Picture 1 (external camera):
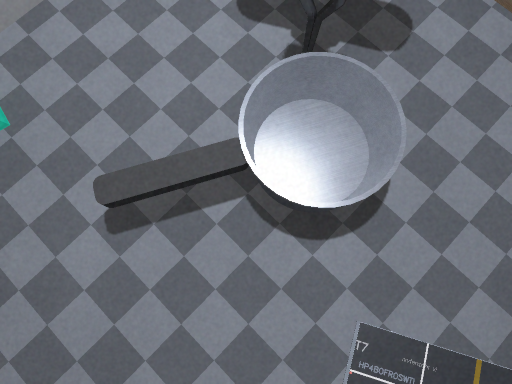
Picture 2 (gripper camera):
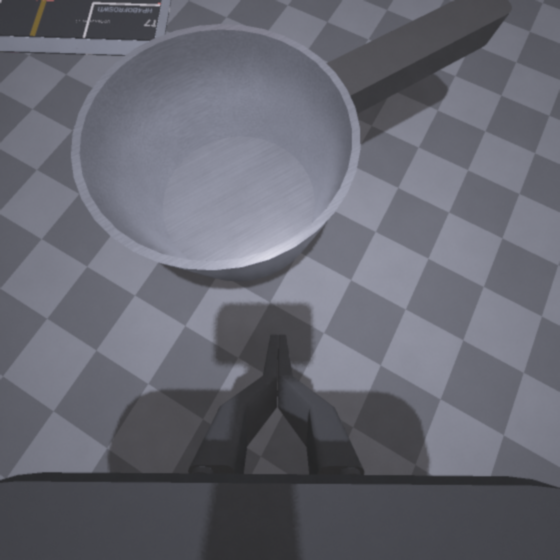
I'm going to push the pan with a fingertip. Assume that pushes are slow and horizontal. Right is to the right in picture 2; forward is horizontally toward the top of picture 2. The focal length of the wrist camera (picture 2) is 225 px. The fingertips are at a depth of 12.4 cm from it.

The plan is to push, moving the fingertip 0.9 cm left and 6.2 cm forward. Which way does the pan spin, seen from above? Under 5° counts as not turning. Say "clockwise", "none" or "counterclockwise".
none

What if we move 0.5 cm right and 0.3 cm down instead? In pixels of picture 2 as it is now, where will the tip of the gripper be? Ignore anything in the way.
[286, 348]

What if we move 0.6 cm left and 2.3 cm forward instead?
[267, 308]
